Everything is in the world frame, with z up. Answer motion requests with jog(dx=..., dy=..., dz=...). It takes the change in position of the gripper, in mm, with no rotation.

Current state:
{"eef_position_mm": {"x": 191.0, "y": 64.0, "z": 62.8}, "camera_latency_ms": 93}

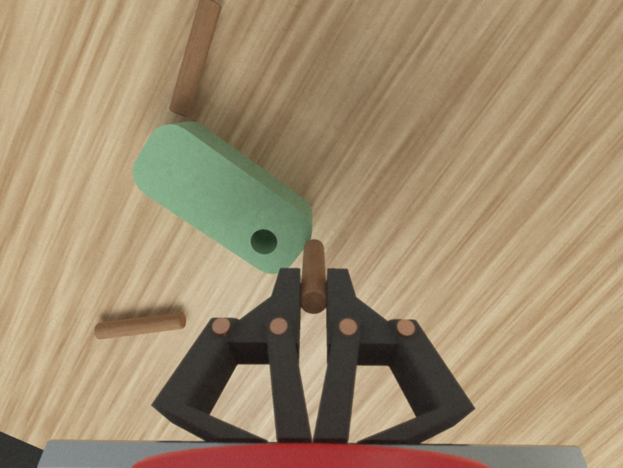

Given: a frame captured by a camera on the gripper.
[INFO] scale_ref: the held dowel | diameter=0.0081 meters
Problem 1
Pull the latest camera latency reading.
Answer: 93 ms
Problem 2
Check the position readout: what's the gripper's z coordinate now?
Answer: 62.8 mm
